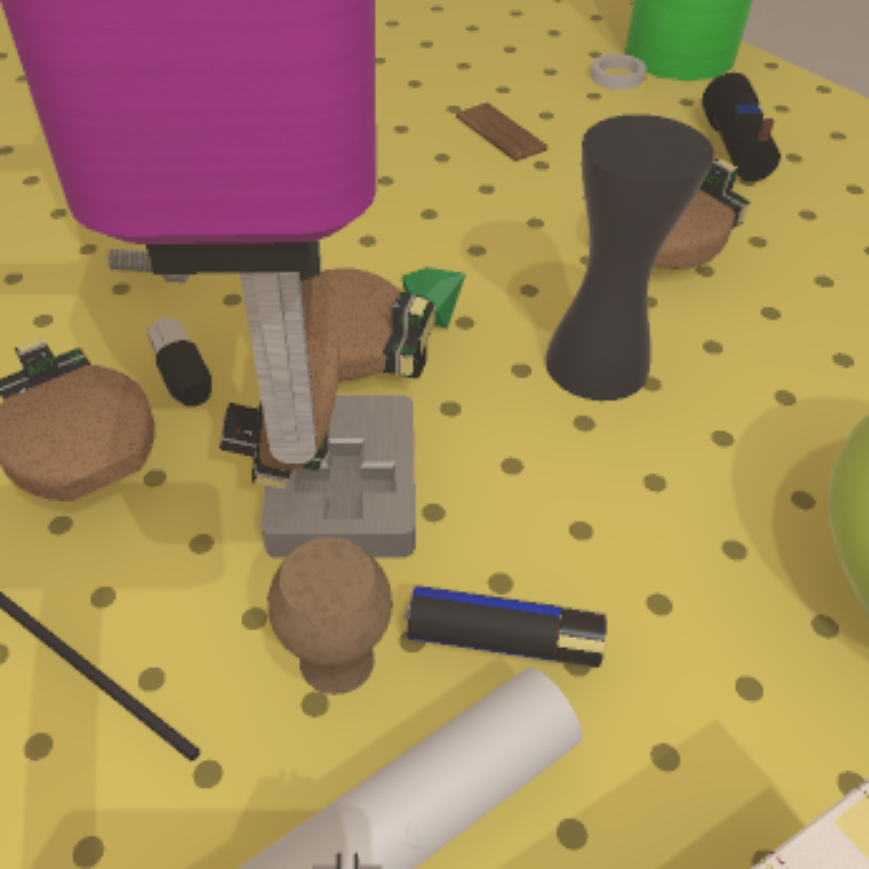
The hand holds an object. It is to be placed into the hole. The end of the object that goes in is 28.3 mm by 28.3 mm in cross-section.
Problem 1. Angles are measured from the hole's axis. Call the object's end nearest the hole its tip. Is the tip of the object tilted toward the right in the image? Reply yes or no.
no
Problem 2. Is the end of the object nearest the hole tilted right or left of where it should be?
left
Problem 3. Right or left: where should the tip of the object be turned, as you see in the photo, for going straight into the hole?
right
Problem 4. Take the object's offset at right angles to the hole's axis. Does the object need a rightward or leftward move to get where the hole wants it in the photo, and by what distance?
Rightward, 19.9 mm
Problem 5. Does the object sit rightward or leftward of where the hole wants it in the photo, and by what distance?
Leftward, 19.9 mm
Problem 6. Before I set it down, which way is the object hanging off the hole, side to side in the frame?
Left
